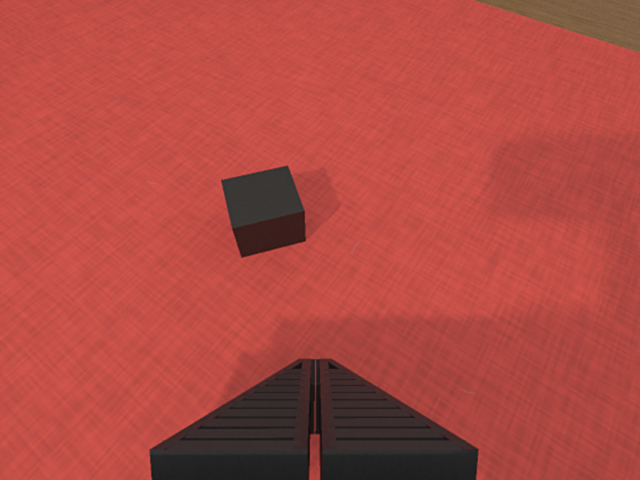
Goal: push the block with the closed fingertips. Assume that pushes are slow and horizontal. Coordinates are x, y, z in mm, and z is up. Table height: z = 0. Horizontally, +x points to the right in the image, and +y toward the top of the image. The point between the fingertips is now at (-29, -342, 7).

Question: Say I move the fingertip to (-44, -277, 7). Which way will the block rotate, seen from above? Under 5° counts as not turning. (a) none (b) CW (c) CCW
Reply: c

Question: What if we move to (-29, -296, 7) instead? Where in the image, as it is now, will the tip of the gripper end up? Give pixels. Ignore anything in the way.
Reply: (315, 260)
